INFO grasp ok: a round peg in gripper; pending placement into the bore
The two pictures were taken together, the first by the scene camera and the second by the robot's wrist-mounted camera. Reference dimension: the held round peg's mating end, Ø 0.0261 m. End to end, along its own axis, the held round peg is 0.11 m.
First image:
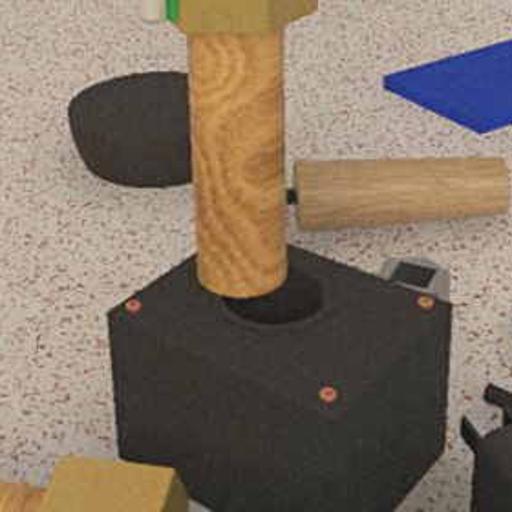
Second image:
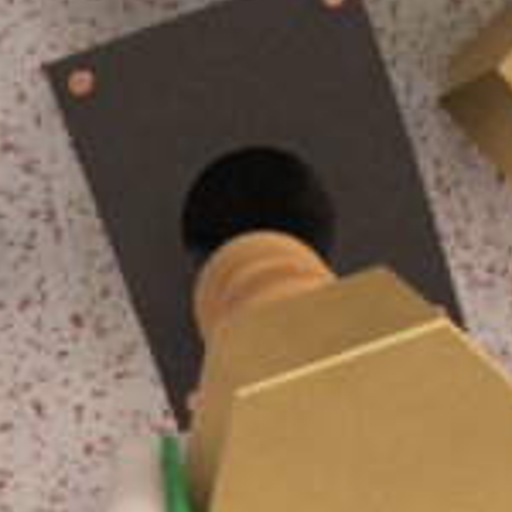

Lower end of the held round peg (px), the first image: (242, 272)
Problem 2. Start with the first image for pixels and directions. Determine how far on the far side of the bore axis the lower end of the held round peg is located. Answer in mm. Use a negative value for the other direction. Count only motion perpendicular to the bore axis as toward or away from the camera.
+11.6
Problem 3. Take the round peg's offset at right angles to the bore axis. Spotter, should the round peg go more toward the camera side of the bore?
Yes
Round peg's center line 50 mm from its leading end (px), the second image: (304, 370)
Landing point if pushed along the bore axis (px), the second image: (263, 300)
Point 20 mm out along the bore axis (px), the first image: (272, 232)
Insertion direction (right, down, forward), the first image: [0.04, 0.93, 0.37]
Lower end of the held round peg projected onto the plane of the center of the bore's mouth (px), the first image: (242, 272)
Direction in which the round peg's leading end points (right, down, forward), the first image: [0.04, 0.93, 0.37]
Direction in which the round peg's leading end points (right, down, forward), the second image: [0.03, -0.29, 0.96]
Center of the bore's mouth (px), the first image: (273, 294)
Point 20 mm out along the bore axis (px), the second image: (273, 241)
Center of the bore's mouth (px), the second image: (258, 224)
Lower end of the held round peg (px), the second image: (263, 300)
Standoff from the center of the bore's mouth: 0.1 mm
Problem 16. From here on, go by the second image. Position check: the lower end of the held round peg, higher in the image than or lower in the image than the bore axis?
Lower
